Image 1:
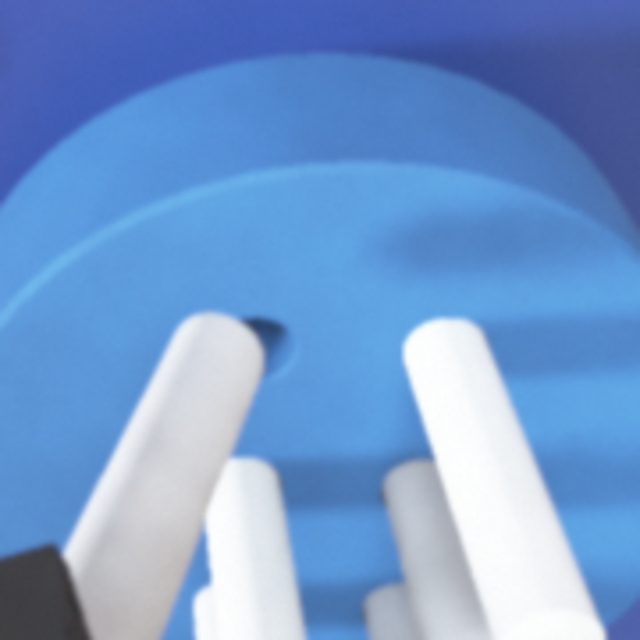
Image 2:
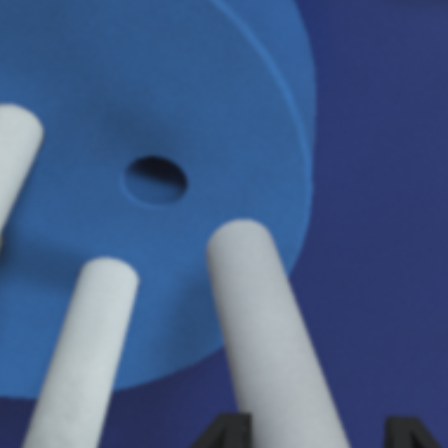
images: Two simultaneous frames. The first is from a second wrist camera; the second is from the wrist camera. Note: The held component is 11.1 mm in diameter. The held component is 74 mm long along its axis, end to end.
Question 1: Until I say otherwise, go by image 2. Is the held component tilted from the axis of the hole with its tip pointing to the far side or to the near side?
far side

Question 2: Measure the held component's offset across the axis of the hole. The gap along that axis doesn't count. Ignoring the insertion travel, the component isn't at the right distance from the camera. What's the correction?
Move it farther from the camera.

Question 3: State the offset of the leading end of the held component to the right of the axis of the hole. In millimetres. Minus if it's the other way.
16.3

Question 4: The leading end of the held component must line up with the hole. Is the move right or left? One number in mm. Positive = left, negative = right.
16.3
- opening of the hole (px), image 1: (254, 350)
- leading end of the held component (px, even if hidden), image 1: (221, 346)
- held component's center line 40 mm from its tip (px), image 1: (114, 587)
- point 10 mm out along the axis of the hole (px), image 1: (263, 404)
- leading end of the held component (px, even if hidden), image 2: (238, 247)
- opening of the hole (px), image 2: (154, 182)
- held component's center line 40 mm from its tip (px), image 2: (284, 402)
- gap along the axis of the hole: 15.9 mm
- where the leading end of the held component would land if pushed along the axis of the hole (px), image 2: (247, 182)
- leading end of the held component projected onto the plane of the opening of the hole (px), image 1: (210, 263)
